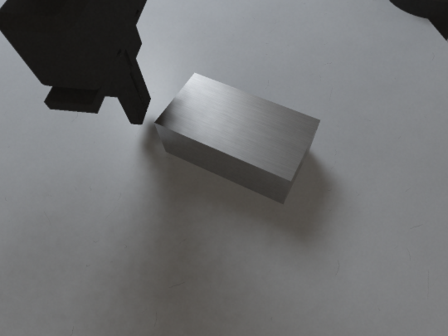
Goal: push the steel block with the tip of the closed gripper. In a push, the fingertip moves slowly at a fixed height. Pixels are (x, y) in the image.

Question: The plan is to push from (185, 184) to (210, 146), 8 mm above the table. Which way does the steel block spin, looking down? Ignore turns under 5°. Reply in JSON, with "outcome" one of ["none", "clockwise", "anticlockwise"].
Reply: {"outcome": "clockwise"}

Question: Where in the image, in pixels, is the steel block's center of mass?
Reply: (237, 136)

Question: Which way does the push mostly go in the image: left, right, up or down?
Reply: up
